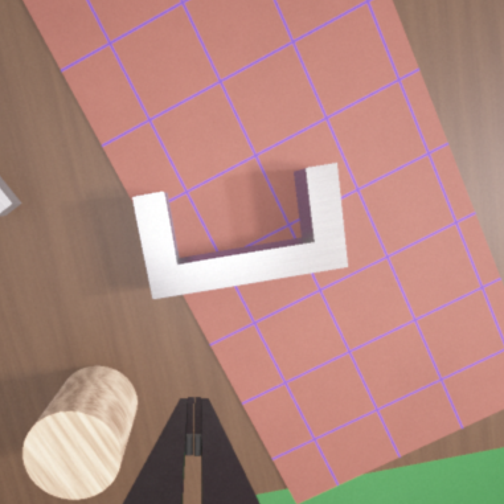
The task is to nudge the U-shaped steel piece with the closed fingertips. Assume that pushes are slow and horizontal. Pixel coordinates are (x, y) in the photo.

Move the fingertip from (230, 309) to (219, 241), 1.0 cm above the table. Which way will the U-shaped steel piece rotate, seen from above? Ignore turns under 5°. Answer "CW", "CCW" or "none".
CW
